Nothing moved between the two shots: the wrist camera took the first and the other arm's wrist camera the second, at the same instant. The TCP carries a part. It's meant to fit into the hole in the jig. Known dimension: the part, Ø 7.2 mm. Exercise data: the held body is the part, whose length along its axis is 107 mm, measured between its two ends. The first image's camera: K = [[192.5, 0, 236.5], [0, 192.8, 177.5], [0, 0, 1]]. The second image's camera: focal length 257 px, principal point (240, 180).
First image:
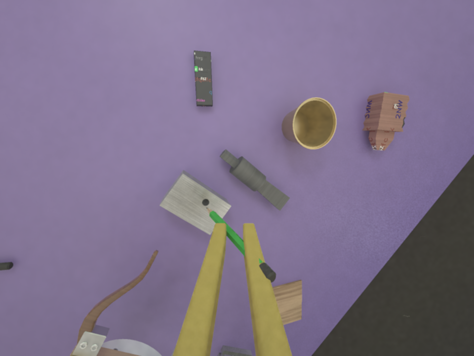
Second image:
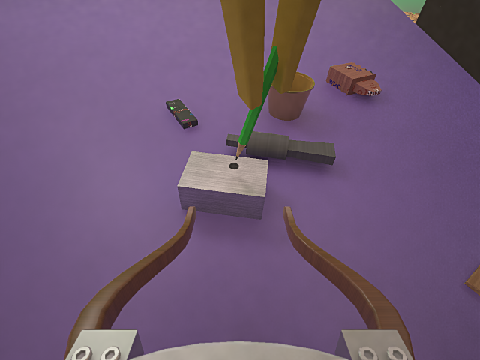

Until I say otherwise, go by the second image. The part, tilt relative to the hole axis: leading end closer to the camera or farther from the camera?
Closer
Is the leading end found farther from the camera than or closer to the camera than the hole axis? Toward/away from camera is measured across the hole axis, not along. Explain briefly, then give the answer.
The second image: leading end at (236, 159), hole at (234, 166)
The first image: leading end at (206, 207), hole at (205, 202)
Let g be the gap along the axis, d the offset away from the second image's camera, and s the offset to the right in the second image
s ≈ 1.3 mm
In the second image it looks 4.8 mm out along the axis: 0.74 g + 0.67 d = 4.8
In the first image it looks 5.3 mm out along the axis: 0.32 g - 0.66 d + 0.68 s = 5.3
Solving: g = 8.7 mm, d = -2.5 mm
Answer: Closer
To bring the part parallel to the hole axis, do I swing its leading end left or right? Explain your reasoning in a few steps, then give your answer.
Leading end at (236, 159)
50 mm back along its center line: (259, 99)
If it were straight, that would be at (238, 98)
The difference has a component of 20.8 px right
At about 1.61 px/mm, that's 20.8 / 1.61 = 12.9 mm
Its tail end leans asin(12.9 / 50) = 15° that way, so its leading end points left
Answer: Right
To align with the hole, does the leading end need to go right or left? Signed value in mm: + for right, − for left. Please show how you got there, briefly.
Leading end at (236, 159), hole at (234, 166)
Gap along the axis ≈ 8.7 mm
Pushed straight in, it lands at (235, 168)
Its miss has a component of 1.7 px right
Scale that way ≈ 1.28 px/mm
Offset = 1.7 / 1.28 = 1.3 mm
Answer: -1.3
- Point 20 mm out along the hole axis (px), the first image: (207, 208)
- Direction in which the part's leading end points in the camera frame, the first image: [-0.48, -0.25, 0.84]
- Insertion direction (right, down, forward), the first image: [-0.25, -0.18, 0.95]
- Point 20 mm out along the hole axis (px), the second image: (234, 145)
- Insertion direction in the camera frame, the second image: [-0.04, 0.70, 0.71]
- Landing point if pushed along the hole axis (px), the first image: (205, 204)
